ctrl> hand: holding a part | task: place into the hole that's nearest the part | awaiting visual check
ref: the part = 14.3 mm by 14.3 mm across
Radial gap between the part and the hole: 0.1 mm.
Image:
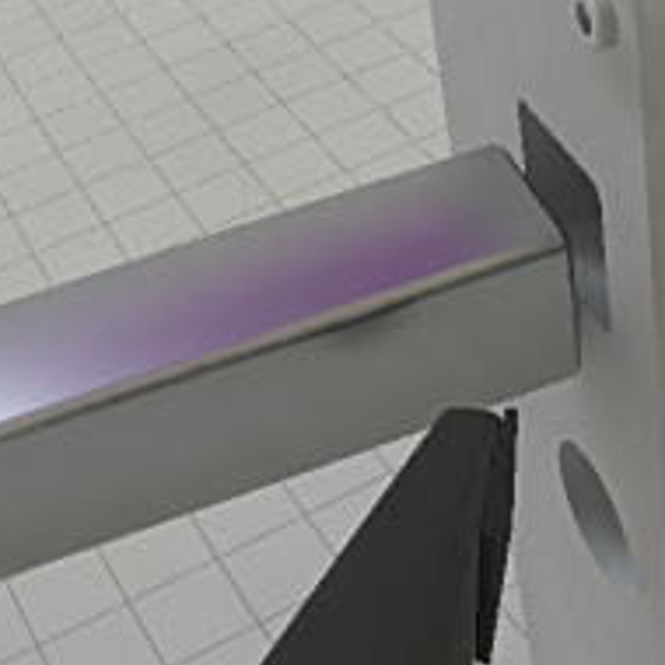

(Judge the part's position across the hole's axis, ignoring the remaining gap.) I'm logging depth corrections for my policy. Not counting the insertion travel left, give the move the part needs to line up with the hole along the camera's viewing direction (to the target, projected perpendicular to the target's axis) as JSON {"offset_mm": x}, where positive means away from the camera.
{"offset_mm": -2.3}
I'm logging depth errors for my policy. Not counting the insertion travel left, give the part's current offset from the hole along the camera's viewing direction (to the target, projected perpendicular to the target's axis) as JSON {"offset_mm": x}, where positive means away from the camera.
{"offset_mm": 2.3}
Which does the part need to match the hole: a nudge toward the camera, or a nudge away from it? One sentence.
It needs a nudge toward the camera.
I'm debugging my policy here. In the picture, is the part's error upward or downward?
Downward
